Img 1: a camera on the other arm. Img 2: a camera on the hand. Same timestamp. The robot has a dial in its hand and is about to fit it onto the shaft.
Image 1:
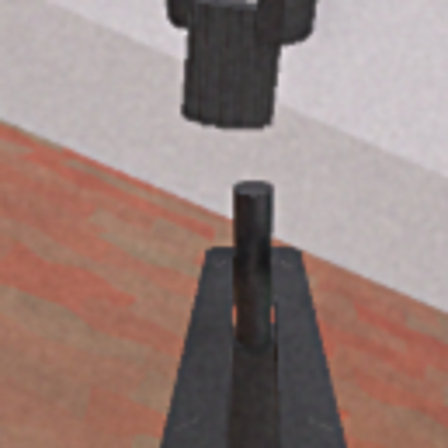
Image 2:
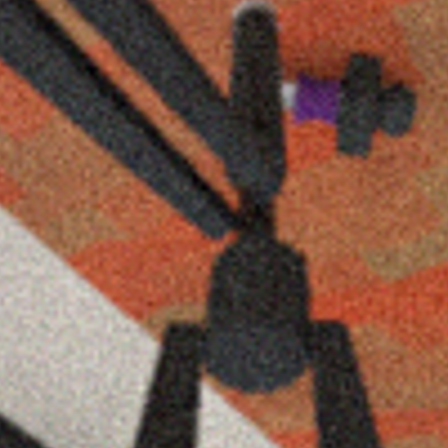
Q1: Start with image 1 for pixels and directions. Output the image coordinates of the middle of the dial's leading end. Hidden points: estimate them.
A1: (227, 118)
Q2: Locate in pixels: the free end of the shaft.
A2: (253, 187)
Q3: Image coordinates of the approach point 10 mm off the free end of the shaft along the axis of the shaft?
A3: (253, 143)
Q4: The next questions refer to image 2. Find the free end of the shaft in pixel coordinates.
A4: (257, 256)
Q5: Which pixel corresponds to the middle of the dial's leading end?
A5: (259, 272)
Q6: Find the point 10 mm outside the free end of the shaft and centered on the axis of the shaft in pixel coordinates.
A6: (257, 283)
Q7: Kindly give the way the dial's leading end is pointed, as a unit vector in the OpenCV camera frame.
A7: [0.03, -0.64, 0.76]
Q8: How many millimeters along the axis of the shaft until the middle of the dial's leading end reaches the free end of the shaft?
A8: 17.0 mm
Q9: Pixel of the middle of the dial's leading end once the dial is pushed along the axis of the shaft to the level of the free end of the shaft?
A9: (259, 226)
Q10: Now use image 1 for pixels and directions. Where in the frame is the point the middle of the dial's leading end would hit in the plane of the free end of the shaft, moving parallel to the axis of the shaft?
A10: (228, 196)
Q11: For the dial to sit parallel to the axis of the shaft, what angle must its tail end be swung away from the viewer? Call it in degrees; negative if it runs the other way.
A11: -4
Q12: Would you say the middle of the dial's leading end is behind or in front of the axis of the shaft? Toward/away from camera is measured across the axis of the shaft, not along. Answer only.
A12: In front
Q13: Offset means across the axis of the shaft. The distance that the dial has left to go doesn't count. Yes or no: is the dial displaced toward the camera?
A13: Yes
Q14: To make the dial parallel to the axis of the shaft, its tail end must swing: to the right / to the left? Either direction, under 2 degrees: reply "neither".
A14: Left
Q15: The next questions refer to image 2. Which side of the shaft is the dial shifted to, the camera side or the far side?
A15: The camera side, 7.1 mm.
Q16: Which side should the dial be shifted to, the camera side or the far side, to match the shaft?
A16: The far side, 7.1 mm.
